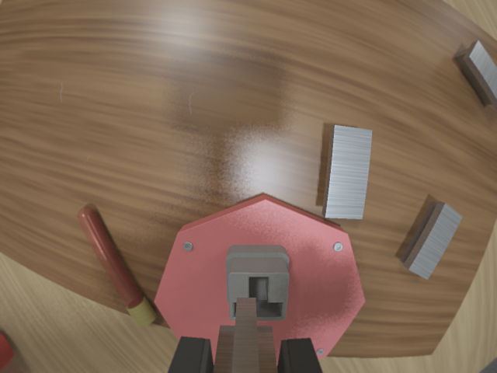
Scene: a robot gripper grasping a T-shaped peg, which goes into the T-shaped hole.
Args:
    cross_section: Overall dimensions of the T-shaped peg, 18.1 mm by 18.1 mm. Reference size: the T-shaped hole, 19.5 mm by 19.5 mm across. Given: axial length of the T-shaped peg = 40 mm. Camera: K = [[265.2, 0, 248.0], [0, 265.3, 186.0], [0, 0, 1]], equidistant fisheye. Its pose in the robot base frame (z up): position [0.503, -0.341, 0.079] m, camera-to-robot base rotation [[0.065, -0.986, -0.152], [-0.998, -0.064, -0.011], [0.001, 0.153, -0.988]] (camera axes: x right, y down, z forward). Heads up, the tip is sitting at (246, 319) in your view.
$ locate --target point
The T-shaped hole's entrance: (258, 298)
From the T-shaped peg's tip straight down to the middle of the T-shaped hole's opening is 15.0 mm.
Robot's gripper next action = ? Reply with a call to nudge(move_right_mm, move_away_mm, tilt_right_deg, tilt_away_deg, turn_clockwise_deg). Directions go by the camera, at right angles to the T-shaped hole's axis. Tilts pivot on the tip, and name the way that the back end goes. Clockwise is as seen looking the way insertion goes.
nudge(4.7, 1.3, 0, 0, 0)
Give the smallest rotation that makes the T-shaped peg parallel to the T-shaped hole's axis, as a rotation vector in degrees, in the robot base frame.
[0, 0, 0]
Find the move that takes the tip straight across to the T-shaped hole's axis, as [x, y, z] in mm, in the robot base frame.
[-0.8, -4.8, 0.0]
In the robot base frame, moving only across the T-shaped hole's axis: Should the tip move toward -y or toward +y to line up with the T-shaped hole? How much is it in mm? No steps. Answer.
4.8 mm -y
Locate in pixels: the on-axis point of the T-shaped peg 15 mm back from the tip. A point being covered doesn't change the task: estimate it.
(245, 348)
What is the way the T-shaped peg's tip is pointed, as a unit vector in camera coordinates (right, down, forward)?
[0.00, -0.15, 0.99]
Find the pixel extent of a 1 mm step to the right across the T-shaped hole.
2.5
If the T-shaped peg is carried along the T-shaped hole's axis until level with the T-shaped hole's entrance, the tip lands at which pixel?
(246, 296)
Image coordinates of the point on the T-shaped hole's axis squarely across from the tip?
(259, 321)
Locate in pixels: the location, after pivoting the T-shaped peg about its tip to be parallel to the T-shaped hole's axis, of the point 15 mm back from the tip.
(245, 348)
